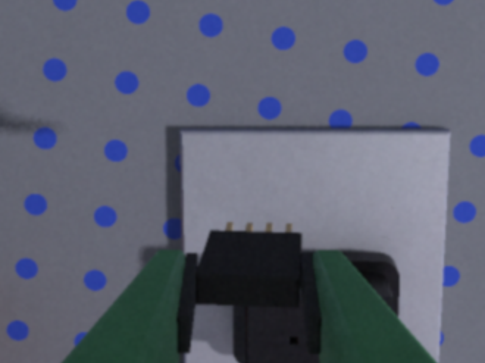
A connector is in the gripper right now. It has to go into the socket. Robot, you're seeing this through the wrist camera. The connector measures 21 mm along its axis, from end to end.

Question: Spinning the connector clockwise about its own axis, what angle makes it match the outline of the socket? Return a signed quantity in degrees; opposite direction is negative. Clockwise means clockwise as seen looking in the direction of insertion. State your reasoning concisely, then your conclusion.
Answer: Across its tip, its midline runs from (227, 224) to (292, 226)
Matched to the socket, that would run from (227, 224) to (292, 226)
So it's rolled about 0°
Answer: 0
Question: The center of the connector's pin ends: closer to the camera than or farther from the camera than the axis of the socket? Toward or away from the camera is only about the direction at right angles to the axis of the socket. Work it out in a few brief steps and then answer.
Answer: Tip at (259, 225), socket at (319, 341)
Gap along the axis ≈ 13.2 mm
Pushed straight in, it lands at (258, 189)
Its miss has a component of 157.0 px closer to the camera
Scale that way ≈ 6.35 px/mm
Offset = 157.0 / 6.35 = 24.7 mm
Answer: Closer
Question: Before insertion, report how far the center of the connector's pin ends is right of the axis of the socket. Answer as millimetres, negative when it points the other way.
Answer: -6.6
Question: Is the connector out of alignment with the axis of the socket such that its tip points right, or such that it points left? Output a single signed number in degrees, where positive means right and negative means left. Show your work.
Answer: Tip at (259, 225)
20 mm back along its center line: (247, 286)
If it were straight, that would be at (261, 297)
The difference has a component of 12.7 px left
At about 9.19 px/mm, that's 12.7 / 9.19 = 1.4 mm
Its tail end leans asin(1.4 / 20) = 4° that way, so its tip points right
Answer: 4
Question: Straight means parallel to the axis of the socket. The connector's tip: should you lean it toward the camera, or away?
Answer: toward
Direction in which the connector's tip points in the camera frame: [0.08, -0.17, 0.98]
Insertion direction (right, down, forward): [0.01, -0.23, 0.97]
